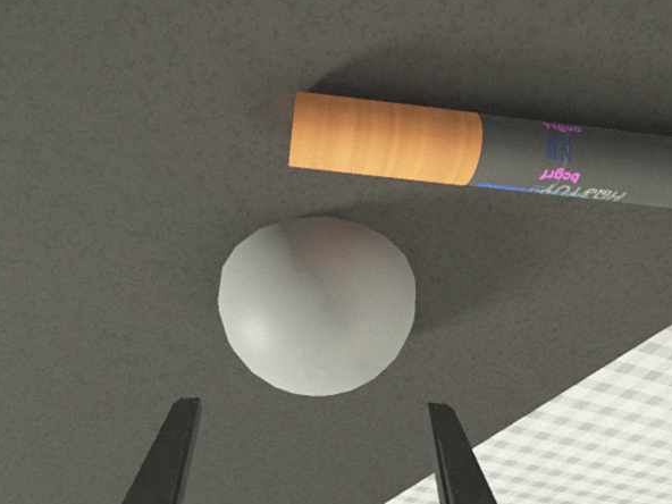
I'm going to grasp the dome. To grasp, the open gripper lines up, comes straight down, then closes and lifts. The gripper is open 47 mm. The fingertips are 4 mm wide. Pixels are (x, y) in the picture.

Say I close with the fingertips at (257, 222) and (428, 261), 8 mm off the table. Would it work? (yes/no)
no
